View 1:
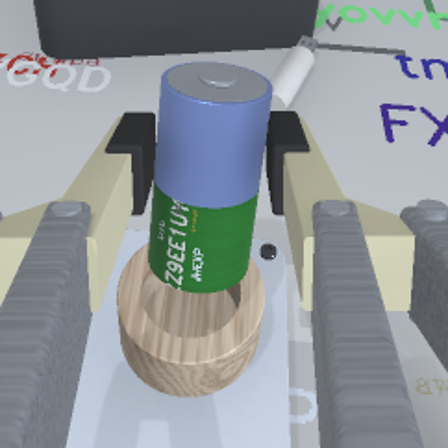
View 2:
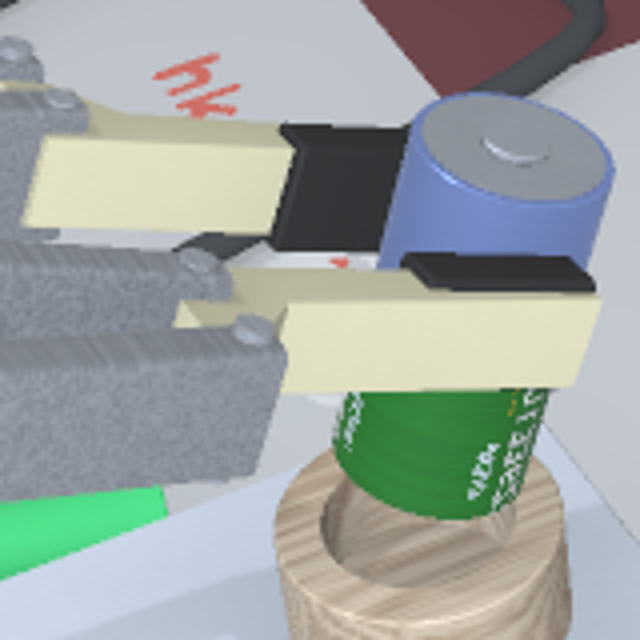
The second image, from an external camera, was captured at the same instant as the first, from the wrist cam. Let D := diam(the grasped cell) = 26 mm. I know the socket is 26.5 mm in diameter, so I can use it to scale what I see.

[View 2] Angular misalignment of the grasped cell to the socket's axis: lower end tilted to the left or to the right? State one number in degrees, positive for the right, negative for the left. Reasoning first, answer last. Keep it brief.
Lower end at (427, 459)
50 mm back along its center line: (514, 146)
If it were straight, that would be at (390, 165)
The difference has a component of 125.8 px to the right
At about 8.1 px/mm, that's 125.8 / 8.1 = 15.5 mm
Its upper end leans asin(15.5 / 50) = 18° that way, so its lower end points to the left
Answer: -18
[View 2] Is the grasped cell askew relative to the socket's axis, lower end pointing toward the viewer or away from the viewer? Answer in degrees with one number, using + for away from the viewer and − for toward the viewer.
-5
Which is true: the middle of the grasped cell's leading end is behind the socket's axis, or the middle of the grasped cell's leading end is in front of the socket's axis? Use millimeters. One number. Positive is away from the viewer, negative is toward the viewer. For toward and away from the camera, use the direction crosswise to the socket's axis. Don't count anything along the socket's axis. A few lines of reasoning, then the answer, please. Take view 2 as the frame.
View 2: lower end at (427, 459), socket at (417, 518)
View 1: lower end at (198, 259), socket at (191, 290)
Let g be the gap along the axis, d the offset away from view 2's camera, and s the offset to the right in view 2
s ≈ 2.3 mm
In view 2 it looks 7.6 mm out along the axis: 0.72 g + 0.7 d = 7.6
In view 1 it looks 1.5 mm across the axis (right is positive): -0.91 d + 0.4 s = 1.5
Solving: g = 11.2 mm, d = -0.6 mm
Answer: -0.6
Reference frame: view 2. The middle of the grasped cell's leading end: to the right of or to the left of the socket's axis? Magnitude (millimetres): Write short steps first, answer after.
Lower end at (427, 459), socket at (417, 518)
Gap along the axis ≈ 11.1 mm
Pushed straight in, it lands at (434, 519)
Its miss has a component of 17.0 px to the right
Scale that way ≈ 7.41 px/mm
Offset = 17.0 / 7.41 = 2.3 mm
Answer: 2.3 mm right
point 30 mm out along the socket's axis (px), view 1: (194, 219)
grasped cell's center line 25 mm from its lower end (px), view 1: (207, 175)
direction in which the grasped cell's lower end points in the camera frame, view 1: [-0.11, 0.93, 0.34]
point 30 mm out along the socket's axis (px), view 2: (396, 352)
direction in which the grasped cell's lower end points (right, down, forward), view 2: [-0.16, 0.82, 0.54]
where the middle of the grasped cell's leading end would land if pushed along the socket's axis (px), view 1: (197, 284)
